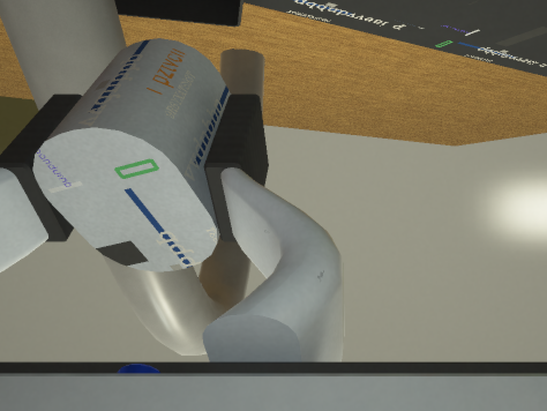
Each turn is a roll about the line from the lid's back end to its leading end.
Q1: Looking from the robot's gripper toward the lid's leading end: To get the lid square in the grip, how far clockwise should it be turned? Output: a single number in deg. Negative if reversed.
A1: 18
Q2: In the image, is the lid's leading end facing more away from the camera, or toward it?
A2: Away
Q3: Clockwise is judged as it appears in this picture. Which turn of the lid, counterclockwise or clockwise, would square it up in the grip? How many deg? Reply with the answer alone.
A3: Clockwise, 18°
